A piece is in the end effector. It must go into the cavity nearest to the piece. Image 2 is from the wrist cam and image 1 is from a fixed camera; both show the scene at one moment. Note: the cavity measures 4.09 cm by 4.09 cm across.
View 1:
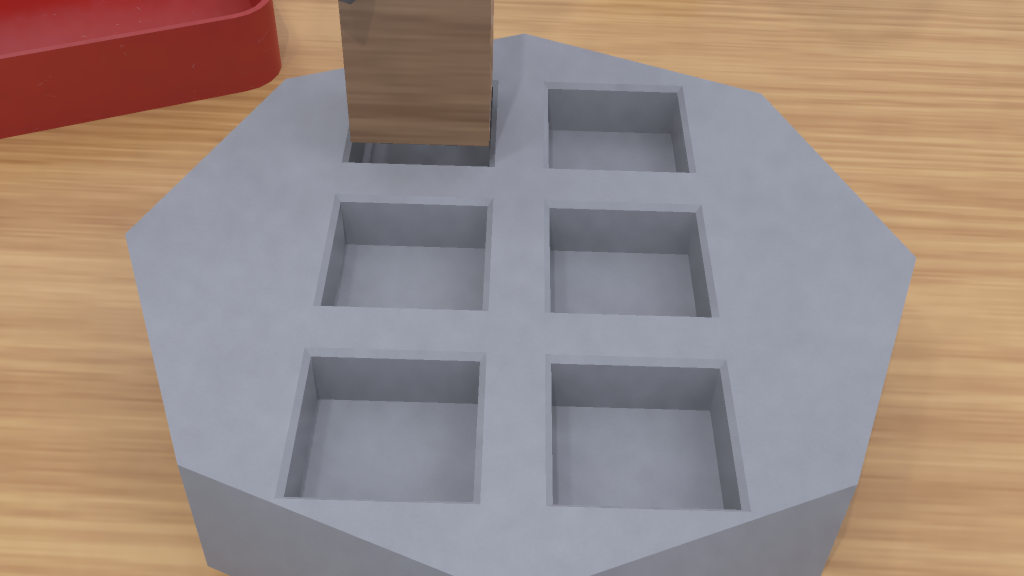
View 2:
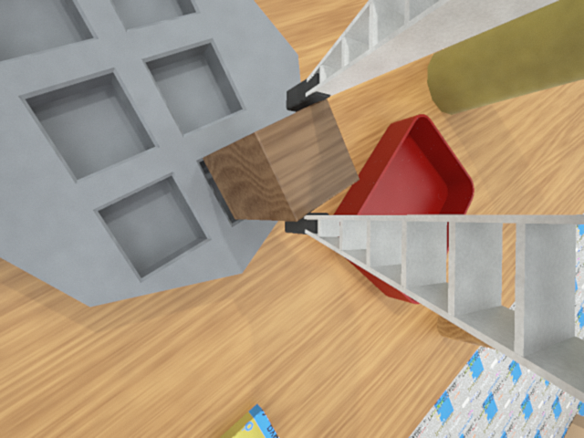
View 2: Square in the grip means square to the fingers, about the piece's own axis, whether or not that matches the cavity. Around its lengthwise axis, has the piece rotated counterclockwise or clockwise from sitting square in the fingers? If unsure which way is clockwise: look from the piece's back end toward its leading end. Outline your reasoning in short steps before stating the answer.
Across its leading end, its midline runs from (231, 144) to (260, 202)
Square in the fingers, that would run from (246, 142) to (246, 206)
So it's rolled about 30° counterclockwise
=> Counterclockwise
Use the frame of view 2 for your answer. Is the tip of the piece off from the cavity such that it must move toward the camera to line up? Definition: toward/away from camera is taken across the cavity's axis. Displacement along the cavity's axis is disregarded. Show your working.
View 2: leading end at (246, 174), cavity at (244, 178)
View 1: leading end at (424, 105), cavity at (423, 119)
Let g be the gap along the axis, d the offset away from view 2's camera, and s the offset downward in view 2
s ≈ -2.1 mm
In view 2 it looks 1.5 mm out along the axis: 0.4 g + 0.91 d + 0.01 s = 1.5
In view 1 it looks 4.0 mm out along the axis: 0.81 g + 0.18 d + 0.56 s = 4.0
Solving: g = 6.7 mm, d = -1.3 mm
=> No
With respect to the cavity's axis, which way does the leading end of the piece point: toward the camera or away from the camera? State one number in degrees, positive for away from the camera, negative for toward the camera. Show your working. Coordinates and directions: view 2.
Leading end at (246, 174)
50 mm back along its center line: (289, 163)
If it were straight, that would be at (289, 163)
The difference has a component of 0.1 px away from the camera
At about 1.82 px/mm, that's 0.1 / 1.82 = 0.1 mm
Its back end leans asin(0.1 / 50) = 0° that way
=> 0
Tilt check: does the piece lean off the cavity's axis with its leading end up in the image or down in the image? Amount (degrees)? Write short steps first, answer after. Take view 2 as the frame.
Leading end at (246, 174)
50 mm back along its center line: (289, 163)
If it were straight, that would be at (289, 163)
The difference has a component of 0.7 px down in the image
At about 2.16 px/mm, that's 0.7 / 2.16 = 0.3 mm
Its back end leans asin(0.3 / 50) = 0° that way
=> 0°
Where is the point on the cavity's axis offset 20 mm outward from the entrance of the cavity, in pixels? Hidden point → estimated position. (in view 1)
(421, 62)
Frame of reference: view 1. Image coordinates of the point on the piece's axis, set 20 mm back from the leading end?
(422, 47)
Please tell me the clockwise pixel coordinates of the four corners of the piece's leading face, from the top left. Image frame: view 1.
(367, 68), (490, 72), (487, 146), (353, 142)
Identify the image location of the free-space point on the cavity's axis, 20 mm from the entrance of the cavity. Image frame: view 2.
(258, 175)
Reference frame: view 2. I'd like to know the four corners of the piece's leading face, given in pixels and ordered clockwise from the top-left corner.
(203, 158), (257, 132), (284, 188), (234, 217)
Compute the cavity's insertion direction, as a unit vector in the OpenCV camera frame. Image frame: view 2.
[-0.52, -0.01, 0.86]
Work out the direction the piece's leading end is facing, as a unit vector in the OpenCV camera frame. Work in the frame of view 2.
[-0.52, -0.01, 0.86]
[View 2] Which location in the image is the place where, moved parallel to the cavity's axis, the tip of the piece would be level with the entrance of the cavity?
(242, 175)
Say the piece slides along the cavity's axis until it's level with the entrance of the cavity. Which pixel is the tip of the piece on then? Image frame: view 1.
(425, 124)
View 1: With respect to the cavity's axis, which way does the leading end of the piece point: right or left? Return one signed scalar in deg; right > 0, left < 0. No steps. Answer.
0
